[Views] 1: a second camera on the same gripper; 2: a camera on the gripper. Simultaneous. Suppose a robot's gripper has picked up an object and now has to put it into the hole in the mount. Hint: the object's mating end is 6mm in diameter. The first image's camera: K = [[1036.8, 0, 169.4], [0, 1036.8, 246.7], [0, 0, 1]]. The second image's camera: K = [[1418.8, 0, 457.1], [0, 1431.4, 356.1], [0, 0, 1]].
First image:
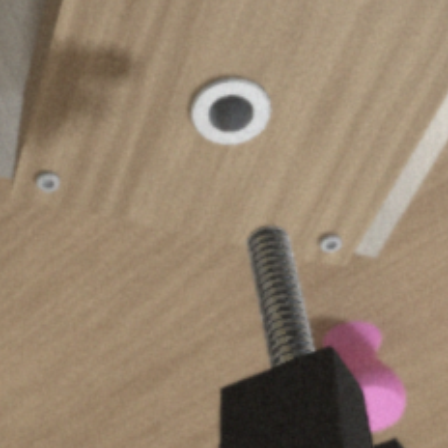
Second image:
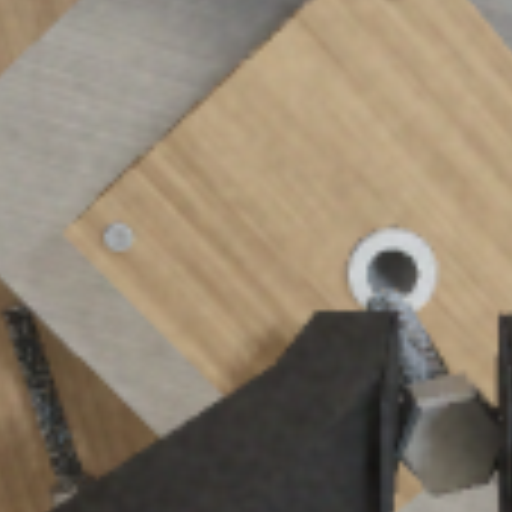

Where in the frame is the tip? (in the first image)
[267, 238]
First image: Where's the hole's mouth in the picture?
[231, 113]
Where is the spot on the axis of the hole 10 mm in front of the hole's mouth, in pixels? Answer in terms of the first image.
[235, 152]
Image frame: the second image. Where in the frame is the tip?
[386, 313]
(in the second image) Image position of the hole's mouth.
[392, 274]
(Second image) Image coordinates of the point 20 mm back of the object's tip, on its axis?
[413, 364]
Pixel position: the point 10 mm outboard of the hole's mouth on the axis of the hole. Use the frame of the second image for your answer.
[393, 292]
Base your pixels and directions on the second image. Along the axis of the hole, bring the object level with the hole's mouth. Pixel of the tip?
[384, 250]
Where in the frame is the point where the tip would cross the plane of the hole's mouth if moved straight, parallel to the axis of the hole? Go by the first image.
[247, 99]
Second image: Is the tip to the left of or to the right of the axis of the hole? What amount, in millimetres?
1.0 mm left
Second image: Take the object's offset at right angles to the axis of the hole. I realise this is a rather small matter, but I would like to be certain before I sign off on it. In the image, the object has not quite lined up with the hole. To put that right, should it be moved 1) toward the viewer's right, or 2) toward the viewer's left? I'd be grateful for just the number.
1
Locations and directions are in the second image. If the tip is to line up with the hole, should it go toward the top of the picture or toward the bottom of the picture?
Down
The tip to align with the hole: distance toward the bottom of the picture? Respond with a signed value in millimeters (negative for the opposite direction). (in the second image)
3.5
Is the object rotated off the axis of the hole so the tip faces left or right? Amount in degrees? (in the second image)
7° left
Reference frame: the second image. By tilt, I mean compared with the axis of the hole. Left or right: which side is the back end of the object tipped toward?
Right
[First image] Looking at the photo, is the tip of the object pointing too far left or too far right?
It's pointing too far left.
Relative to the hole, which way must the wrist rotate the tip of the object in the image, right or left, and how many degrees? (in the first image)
Right, 3 degrees
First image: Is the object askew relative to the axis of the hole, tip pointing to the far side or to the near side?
Near side
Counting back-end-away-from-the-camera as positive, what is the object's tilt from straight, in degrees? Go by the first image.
7 degrees
